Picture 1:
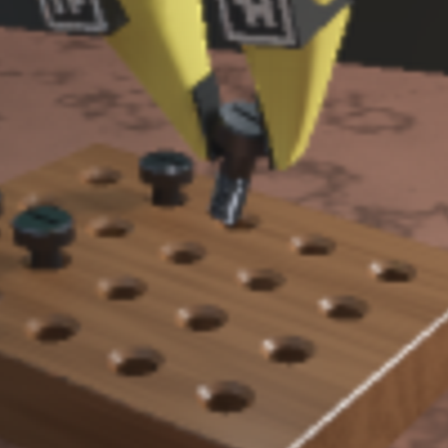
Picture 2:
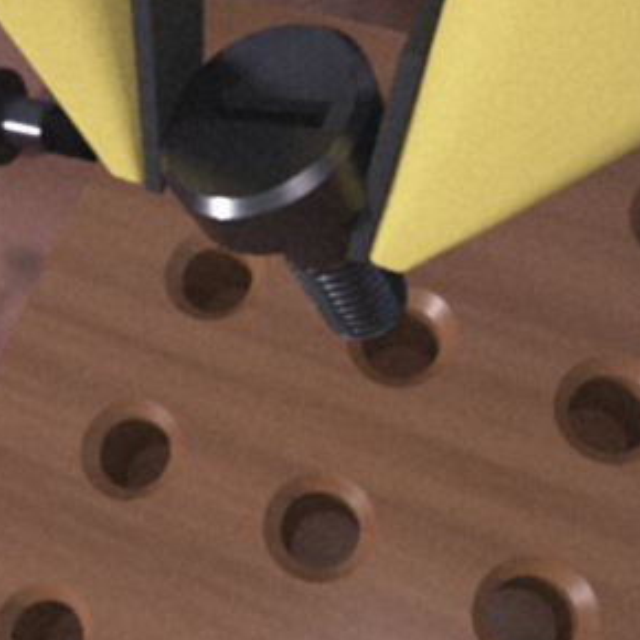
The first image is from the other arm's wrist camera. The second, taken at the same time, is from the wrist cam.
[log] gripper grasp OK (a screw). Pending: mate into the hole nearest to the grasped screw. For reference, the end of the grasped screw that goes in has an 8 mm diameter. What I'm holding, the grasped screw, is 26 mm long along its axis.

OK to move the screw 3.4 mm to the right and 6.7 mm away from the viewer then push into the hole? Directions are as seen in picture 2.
No. Swing the screw's tail end 14 deg to the right and 6 deg toward the viewer, pivoting on its lower end. Then make that move, and push it straight in.
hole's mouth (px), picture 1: (202, 317)
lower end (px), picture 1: (223, 214)
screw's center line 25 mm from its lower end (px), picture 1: (249, 122)
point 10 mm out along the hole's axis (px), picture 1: (202, 280)
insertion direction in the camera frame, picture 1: [-0.06, 0.85, 0.52]
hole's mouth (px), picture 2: (401, 336)
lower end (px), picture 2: (366, 303)
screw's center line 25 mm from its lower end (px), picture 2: (262, 120)
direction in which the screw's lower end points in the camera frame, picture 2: [0.43, 0.33, 0.84]
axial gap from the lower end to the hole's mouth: 24.3 mm
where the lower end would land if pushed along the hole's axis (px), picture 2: (371, 390)
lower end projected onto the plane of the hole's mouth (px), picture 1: (223, 306)
